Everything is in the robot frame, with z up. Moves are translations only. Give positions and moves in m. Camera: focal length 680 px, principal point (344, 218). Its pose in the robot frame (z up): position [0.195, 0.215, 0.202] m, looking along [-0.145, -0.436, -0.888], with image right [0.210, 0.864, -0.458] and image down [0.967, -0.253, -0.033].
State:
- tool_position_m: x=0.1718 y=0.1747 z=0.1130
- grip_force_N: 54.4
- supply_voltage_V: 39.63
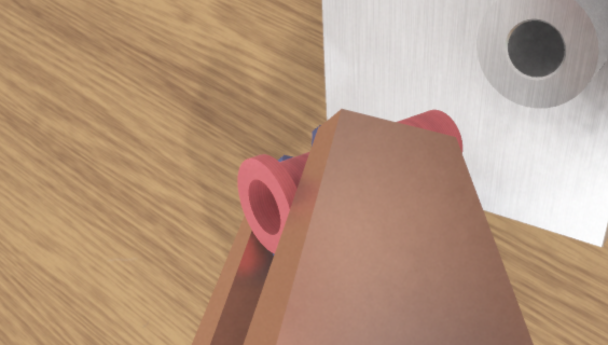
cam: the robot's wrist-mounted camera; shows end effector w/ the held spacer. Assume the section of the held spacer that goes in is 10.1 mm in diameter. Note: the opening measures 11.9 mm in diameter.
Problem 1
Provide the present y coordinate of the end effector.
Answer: 0.1747
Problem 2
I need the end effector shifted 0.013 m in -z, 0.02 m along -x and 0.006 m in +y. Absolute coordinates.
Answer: x=0.1518 y=0.1807 z=0.1000
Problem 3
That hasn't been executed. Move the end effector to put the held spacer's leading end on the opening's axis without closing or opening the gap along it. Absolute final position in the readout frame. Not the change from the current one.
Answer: x=0.1719 y=0.1746 z=0.1129
